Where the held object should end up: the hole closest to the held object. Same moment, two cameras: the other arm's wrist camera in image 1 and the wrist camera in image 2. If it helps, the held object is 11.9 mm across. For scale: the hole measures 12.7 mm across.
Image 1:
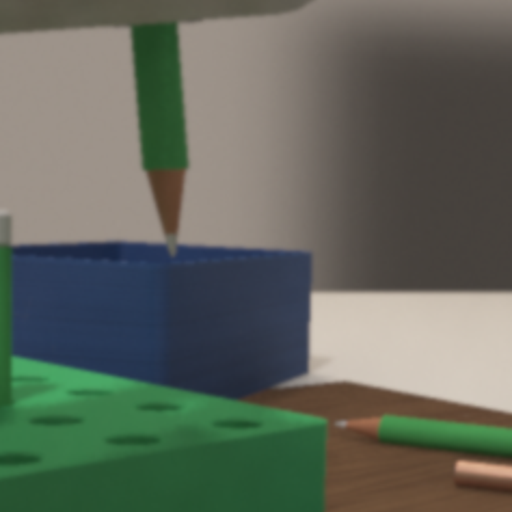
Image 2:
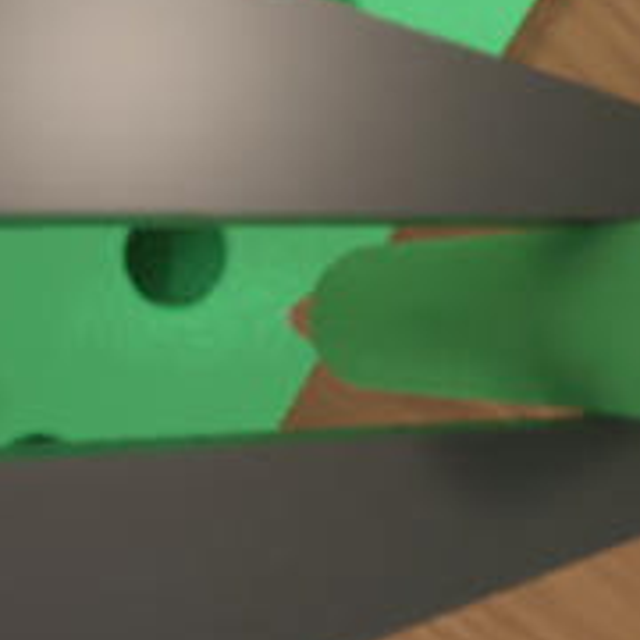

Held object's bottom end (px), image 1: [172, 255]
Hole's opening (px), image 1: [159, 406]
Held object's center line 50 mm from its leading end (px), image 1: [157, 62]
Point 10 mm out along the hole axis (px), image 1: [160, 369]
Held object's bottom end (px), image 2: [287, 317]
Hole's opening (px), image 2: [177, 254]
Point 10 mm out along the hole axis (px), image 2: [204, 258]
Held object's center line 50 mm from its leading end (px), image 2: [521, 318]
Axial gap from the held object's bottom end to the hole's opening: 41.1 mm
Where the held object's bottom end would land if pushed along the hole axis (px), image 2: [162, 286]
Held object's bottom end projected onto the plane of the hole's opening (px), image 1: [170, 408]
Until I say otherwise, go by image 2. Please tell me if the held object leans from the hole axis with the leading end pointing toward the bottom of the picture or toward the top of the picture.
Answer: Down
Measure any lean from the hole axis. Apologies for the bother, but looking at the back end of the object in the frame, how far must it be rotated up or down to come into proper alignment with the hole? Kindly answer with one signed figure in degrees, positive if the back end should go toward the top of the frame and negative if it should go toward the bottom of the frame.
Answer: -4°
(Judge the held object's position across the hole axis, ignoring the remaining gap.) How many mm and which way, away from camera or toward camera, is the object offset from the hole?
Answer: 1.0 mm toward the camera.
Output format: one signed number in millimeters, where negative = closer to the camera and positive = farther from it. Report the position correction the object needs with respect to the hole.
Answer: 1.0
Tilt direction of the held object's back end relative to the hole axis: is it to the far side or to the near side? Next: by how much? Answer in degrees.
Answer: Near side, 3°
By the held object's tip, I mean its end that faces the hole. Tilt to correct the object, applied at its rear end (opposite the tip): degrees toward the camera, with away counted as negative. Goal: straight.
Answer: -3°
